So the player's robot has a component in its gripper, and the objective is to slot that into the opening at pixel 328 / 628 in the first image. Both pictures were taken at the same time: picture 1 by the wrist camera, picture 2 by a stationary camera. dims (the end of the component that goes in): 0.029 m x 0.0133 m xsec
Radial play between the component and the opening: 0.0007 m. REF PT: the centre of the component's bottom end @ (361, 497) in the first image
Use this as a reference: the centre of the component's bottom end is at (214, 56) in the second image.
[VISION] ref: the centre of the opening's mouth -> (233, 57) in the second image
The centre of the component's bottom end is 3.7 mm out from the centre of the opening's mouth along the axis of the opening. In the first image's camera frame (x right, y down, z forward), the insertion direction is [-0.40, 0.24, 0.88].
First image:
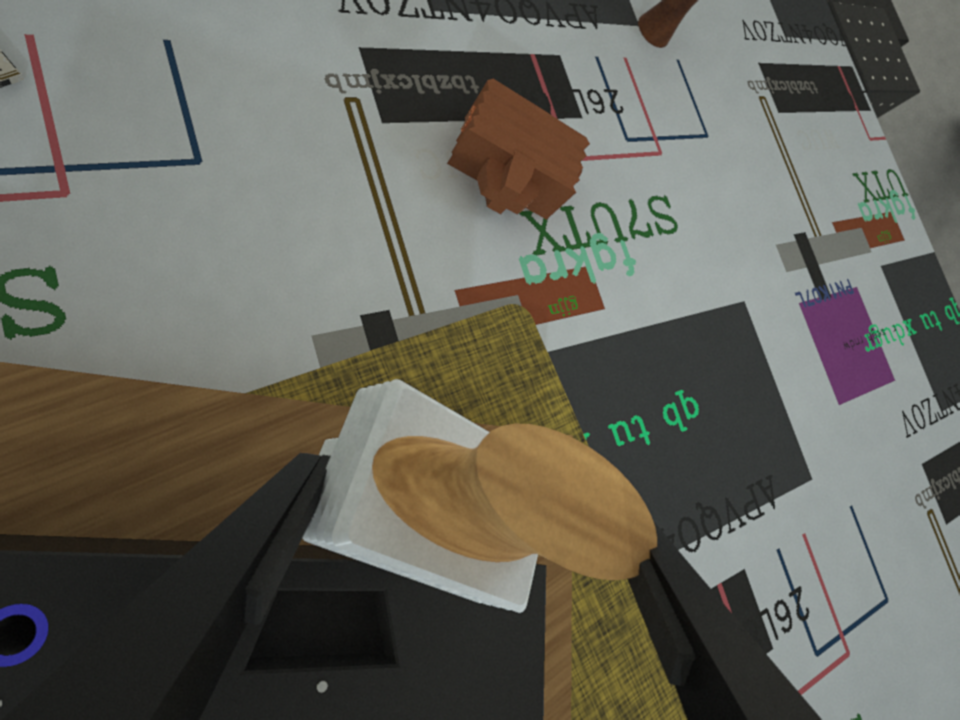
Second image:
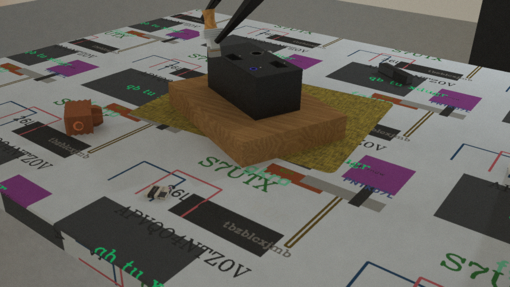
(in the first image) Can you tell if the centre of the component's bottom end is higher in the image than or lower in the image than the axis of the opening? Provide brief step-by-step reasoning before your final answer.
Tip at (361, 497), opening at (328, 628)
Gap along the axis ≈ 3.7 mm
Pushed straight in, it lands at (357, 498)
Its miss has a component of 130.2 px toward the top of the picture
Scale that way ≈ 4.86 px/mm
Offset = 130.2 / 4.86 = 26.8 mm
Final answer: higher
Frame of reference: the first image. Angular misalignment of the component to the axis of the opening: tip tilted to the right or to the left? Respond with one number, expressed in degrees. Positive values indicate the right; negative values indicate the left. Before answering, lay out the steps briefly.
Tip at (361, 497)
50 mm back along its center line: (521, 503)
If it were straight, that would be at (436, 490)
The difference has a component of 90.8 px to the right
At about 6.22 px/mm, that's 90.8 / 6.22 = 14.6 mm
Its rear end leans asin(14.6 / 50) = 17° that way, so its tip points to the left
Final answer: -17
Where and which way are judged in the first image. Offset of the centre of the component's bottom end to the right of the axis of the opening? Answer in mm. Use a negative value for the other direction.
4.5
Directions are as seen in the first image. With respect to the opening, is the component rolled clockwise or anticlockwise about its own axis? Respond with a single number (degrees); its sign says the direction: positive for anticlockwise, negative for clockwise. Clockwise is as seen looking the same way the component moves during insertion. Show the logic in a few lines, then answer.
Across its tip, its midline runs from (350, 526) to (371, 470)
Matched to the opening, that would run from (357, 527) to (364, 468)
So it's rolled about 16° clockwise
Final answer: -16
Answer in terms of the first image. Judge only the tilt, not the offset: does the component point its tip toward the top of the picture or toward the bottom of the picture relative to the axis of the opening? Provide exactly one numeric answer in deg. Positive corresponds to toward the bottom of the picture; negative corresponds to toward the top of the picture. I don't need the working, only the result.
-2
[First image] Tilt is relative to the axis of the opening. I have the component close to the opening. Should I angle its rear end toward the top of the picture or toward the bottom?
Top
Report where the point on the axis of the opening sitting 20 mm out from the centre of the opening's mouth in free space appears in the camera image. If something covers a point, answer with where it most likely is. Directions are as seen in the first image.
(346, 649)
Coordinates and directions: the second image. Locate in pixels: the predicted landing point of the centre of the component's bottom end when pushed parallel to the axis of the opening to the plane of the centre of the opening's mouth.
(214, 59)
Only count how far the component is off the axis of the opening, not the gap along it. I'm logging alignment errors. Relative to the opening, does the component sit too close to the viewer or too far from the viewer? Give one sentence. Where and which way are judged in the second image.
It sits too close to the viewer.
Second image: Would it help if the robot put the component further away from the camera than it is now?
Yes
